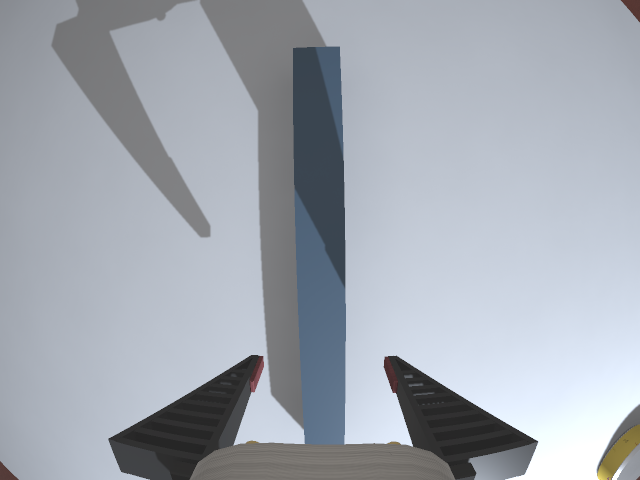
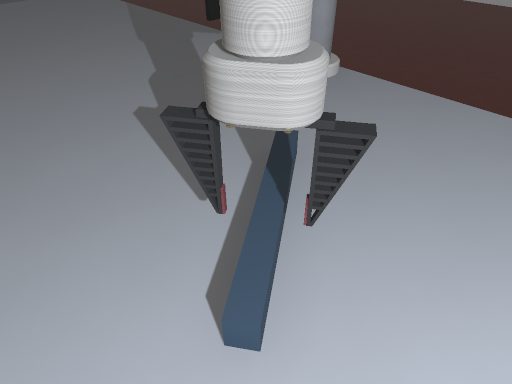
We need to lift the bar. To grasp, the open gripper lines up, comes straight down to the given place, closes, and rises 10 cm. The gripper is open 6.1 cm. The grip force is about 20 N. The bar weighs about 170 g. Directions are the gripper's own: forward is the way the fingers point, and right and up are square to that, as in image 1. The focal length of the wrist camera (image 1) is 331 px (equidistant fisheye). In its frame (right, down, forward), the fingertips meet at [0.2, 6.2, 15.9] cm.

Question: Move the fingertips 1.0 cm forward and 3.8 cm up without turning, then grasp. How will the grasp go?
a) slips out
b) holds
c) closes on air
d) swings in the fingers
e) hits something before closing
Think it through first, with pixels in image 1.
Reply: Open fingertips: [264, 285] and [385, 285]
Their height above the table: 3.4 cm
Way in: clear.
Between the pads: nothing. They close 0.3 cm short of it.
Answer: c
